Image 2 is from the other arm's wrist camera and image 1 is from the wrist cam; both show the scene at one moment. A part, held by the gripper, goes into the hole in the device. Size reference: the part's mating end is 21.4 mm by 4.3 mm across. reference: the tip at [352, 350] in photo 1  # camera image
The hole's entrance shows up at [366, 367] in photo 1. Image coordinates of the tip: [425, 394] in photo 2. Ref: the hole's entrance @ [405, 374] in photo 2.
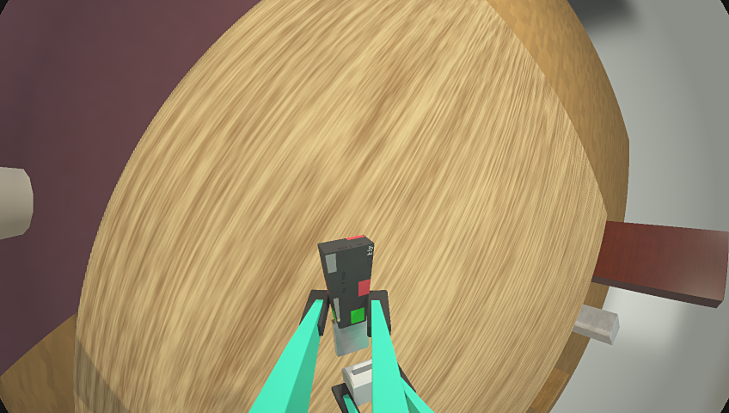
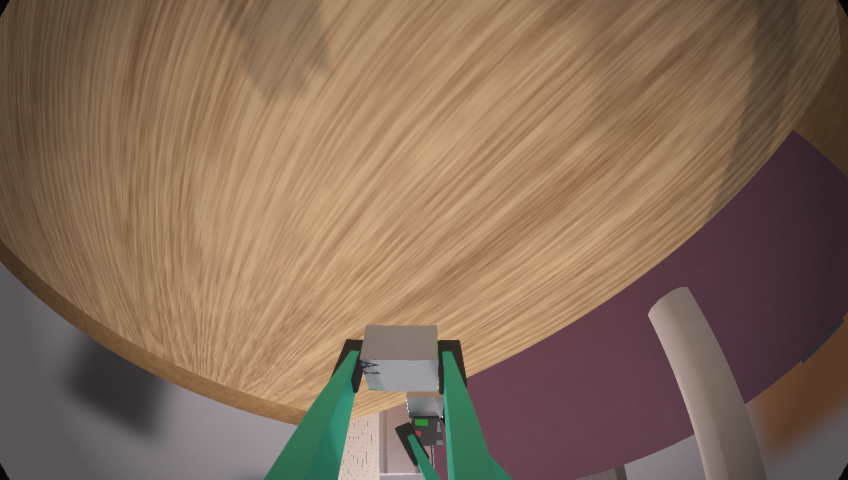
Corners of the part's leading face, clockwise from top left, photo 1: [335, 352], [365, 343], [368, 347], [338, 357]
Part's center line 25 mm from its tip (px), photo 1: [350, 321]
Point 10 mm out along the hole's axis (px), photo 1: [366, 359]
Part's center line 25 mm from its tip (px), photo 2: [425, 412]
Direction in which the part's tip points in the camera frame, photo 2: [-0.02, -0.85, -0.52]
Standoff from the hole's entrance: 23.4 mm
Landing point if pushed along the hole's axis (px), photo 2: [424, 372]
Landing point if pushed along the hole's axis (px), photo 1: [353, 371]
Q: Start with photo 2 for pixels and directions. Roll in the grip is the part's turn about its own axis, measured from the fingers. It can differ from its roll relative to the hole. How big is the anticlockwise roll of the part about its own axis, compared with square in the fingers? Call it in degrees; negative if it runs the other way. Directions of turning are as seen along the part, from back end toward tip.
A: 27
